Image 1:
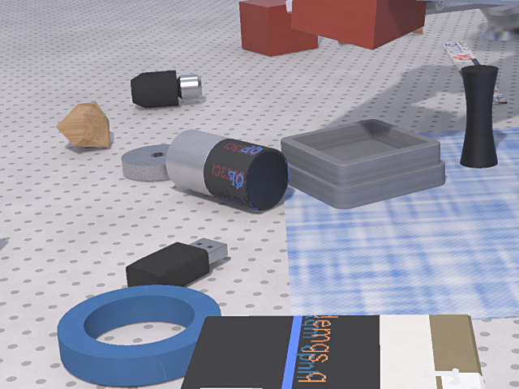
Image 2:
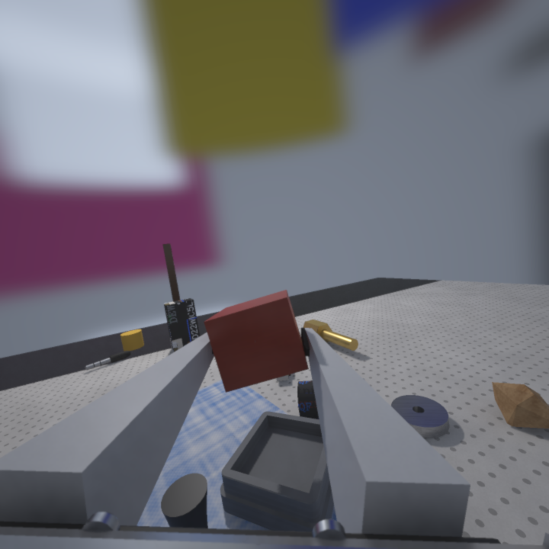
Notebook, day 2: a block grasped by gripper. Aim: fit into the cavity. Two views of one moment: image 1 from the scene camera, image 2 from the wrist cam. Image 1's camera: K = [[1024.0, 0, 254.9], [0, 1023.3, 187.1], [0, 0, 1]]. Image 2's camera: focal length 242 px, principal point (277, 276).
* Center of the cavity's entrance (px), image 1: (358, 140)
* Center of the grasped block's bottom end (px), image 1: (358, 27)
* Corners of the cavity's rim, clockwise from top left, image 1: (290, 138), (371, 121), (429, 142), (343, 161)
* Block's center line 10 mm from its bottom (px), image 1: (359, 4)
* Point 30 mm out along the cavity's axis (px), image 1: (356, 72)
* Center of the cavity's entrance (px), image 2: (283, 446)
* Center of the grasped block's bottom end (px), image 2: (269, 364)
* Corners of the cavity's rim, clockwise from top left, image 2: (266, 415), (329, 426), (309, 493), (230, 469)
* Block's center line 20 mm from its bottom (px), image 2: (259, 328)
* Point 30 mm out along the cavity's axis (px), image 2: (276, 395)
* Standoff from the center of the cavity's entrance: 48.9 mm
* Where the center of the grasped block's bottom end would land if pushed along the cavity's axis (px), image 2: (282, 447)
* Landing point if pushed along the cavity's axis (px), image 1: (361, 140)
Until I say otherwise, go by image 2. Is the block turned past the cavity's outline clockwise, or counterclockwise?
counterclockwise
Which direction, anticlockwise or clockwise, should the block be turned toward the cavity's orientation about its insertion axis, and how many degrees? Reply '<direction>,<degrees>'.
clockwise,23
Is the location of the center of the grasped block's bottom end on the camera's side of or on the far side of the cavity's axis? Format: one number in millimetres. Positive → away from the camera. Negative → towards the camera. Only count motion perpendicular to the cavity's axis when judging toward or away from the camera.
-0.7
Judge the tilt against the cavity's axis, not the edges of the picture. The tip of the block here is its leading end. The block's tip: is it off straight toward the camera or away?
Toward, by 5°.
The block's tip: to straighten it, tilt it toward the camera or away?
Away, by 5°.
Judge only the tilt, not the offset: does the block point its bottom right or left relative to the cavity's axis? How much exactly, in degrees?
9° right
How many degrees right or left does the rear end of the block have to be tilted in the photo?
9° right.
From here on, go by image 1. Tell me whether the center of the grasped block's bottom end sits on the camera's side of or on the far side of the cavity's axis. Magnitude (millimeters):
0.1 mm to the far side
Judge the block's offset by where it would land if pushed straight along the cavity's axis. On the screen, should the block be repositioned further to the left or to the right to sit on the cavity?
It should be repositioned further to the left.
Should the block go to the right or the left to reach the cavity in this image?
The left
